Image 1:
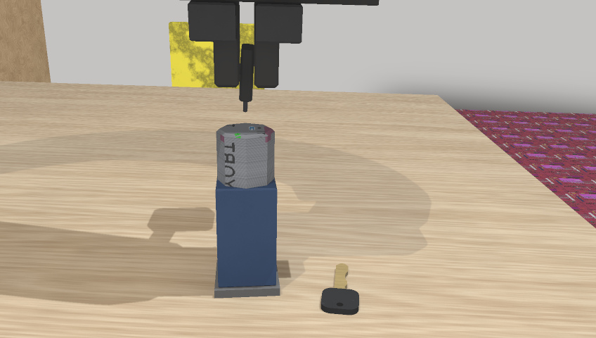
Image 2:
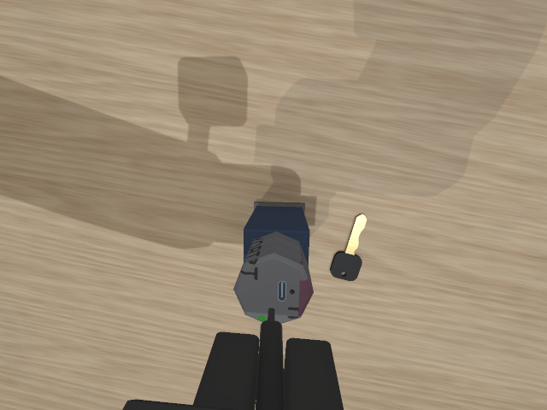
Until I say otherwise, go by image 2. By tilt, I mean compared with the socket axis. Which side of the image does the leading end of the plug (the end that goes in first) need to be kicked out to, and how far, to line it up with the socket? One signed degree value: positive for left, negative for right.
-3°
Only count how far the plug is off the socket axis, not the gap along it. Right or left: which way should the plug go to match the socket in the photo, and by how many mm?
Right, 4 mm
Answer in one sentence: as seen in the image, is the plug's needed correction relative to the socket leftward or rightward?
Its needed correction is rightward.
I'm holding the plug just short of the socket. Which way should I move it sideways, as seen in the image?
Right.
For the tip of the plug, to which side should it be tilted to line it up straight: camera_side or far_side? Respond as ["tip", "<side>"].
["tip", "far_side"]
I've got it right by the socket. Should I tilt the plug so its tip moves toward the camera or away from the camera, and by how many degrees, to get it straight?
Tip away from the camera, 13°
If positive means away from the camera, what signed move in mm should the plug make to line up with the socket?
-3 mm
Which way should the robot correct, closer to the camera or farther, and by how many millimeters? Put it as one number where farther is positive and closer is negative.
-3 mm
